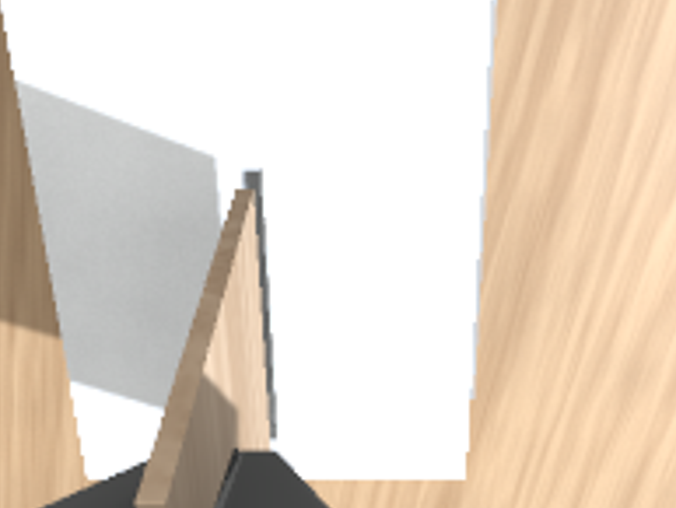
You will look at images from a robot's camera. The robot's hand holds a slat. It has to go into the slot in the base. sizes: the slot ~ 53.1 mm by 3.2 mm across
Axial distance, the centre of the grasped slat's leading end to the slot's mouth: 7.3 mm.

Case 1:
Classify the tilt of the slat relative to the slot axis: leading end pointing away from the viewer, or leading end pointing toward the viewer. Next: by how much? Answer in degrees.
0°
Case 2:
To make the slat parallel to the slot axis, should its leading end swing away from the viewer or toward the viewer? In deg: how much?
0°
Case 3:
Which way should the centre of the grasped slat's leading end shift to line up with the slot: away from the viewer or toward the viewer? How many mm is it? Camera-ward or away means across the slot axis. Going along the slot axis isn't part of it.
0.1 mm away
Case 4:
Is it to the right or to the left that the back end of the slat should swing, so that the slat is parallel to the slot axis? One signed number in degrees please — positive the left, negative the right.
0
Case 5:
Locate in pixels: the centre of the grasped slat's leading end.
(255, 337)
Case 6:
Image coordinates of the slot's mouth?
(259, 316)
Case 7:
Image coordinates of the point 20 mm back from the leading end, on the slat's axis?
(241, 403)
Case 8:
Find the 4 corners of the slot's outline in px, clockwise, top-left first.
(239, 171), (259, 171), (276, 441), (259, 441)
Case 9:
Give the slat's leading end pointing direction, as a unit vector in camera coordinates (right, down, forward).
[0.00, -0.51, 0.86]
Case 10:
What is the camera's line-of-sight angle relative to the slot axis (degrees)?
30
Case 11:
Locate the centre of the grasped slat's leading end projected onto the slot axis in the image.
(255, 337)
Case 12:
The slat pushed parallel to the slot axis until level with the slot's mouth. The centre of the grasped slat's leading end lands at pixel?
(259, 316)
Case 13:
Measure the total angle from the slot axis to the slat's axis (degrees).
0
